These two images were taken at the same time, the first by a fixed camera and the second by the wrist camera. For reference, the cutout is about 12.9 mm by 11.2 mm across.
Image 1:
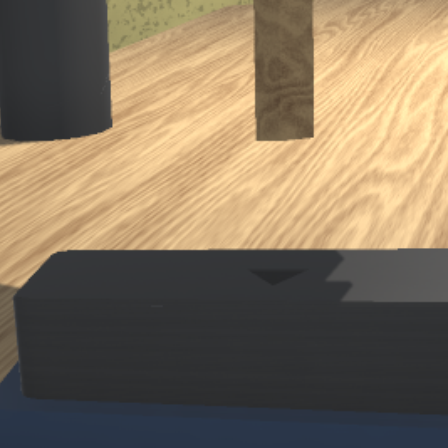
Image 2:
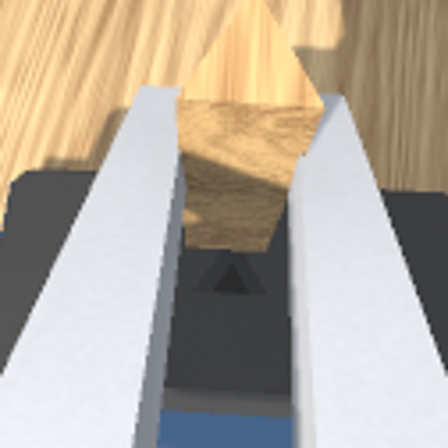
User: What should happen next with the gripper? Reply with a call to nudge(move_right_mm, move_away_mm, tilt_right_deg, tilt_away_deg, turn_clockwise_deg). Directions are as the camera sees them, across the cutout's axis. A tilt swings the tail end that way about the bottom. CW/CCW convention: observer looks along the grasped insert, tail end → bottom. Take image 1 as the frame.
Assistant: nudge(-1.4, -2.0, 1, -9, 1)
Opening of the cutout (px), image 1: [276, 274]
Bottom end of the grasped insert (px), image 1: [283, 140]
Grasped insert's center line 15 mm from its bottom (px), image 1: [282, 66]
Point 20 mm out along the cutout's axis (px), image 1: [276, 185]
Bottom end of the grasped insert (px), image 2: [226, 226]
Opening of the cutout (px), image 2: [231, 272]
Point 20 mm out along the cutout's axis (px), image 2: [234, 234]
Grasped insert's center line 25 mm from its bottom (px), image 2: [233, 186]
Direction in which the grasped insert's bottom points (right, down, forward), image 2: [-0.05, 0.33, 0.94]
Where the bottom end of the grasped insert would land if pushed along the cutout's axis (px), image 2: [224, 283]
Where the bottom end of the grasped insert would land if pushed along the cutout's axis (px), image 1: [282, 271]

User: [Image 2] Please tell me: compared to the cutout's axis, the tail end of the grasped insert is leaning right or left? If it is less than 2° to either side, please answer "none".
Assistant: none

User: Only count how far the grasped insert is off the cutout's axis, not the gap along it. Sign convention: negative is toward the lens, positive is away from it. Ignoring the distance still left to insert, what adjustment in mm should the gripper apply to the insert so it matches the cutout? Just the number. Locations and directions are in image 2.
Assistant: 2.1

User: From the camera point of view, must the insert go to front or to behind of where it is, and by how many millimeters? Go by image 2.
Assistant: To behind, 2.1 mm
